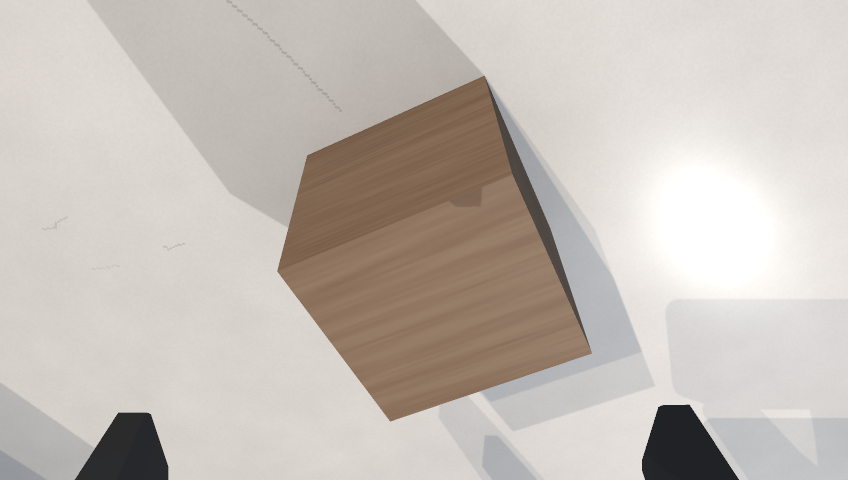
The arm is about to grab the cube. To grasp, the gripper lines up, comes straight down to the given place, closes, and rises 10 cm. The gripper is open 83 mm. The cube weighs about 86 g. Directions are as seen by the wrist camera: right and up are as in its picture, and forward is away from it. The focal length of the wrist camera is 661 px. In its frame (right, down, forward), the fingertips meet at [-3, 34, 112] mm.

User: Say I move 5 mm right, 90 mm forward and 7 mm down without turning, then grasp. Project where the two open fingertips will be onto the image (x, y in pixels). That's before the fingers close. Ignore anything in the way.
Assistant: [294, 376] and [566, 372]

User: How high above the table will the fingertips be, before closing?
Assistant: 20 mm

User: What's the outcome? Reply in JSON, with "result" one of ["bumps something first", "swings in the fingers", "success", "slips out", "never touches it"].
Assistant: {"result": "never touches it"}

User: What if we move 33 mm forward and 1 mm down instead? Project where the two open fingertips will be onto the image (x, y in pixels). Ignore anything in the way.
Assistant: [220, 398] and [598, 393]

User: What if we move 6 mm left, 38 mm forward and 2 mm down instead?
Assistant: [199, 397] and [564, 392]

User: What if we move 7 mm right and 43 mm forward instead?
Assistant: [265, 385] and [619, 381]
